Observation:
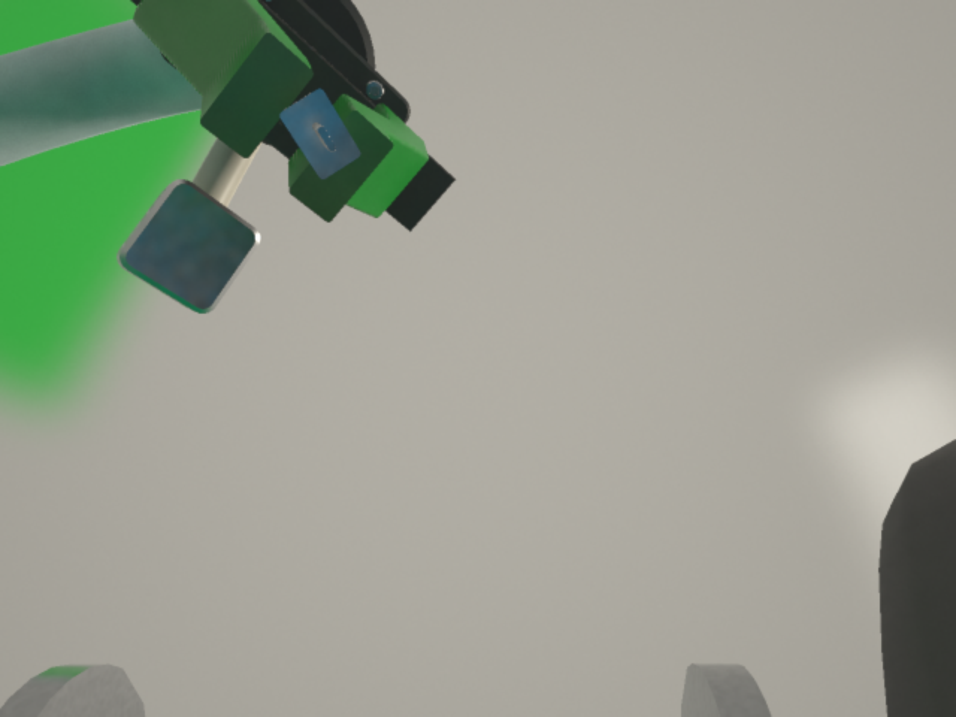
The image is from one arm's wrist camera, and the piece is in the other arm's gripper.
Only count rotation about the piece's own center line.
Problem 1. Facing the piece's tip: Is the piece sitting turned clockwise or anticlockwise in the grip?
Clockwise
